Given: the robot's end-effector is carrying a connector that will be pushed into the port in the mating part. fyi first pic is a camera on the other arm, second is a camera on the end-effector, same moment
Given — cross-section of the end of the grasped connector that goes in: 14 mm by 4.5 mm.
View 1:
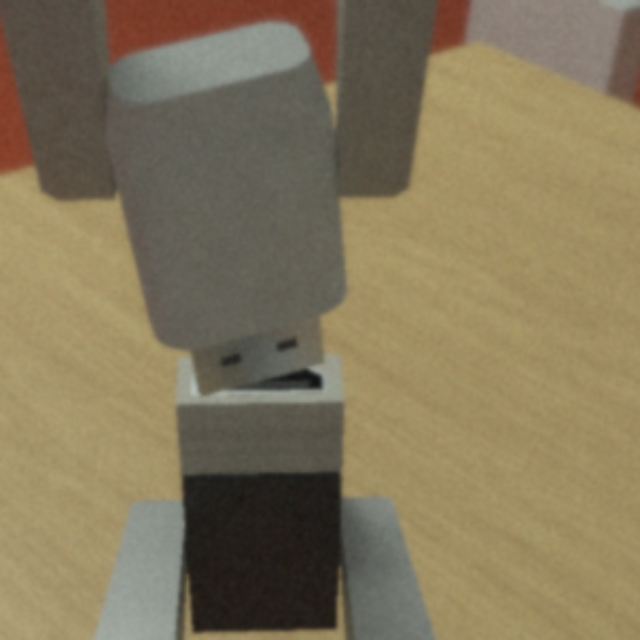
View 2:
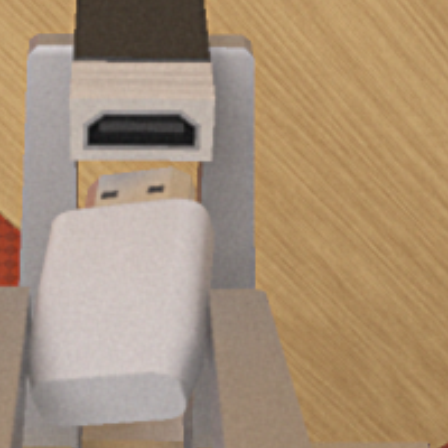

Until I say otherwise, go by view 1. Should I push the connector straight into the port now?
No. Swing the connector's back end 6° right and 9° farther from the camera, pivoting on its leading end. Roll it 14° clockwise, as seen from its back end. Move the connector 5.1 mm farther from the camera. Then guide it straight in.
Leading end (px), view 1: [258, 368]
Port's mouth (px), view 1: [259, 379]
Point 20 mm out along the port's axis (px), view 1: [256, 220]
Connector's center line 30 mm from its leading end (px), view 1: [219, 128]
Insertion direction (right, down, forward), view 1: [-0.01, 0.77, 0.64]
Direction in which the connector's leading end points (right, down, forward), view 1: [0.08, 0.65, 0.76]
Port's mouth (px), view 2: [141, 130]
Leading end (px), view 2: [139, 182]
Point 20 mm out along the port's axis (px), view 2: [143, 215]
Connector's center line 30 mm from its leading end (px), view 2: [114, 354]
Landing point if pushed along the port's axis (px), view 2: [139, 162]
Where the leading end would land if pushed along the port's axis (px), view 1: [258, 405]
